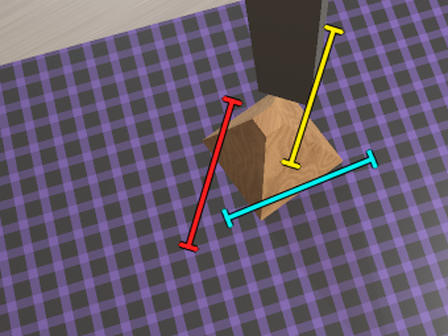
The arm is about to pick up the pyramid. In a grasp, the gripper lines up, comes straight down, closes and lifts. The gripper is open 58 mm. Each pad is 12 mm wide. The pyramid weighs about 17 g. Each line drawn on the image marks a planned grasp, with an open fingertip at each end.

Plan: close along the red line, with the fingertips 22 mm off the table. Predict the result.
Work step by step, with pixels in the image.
Open fingertips: [188, 246] and [232, 100]
Way in: clear.
The fingers overlap it by 6 mm from their tips.
They only catch its edge, so the first finger pushes it aside.
Answer: A finger catches its edge, and pushes it aside.
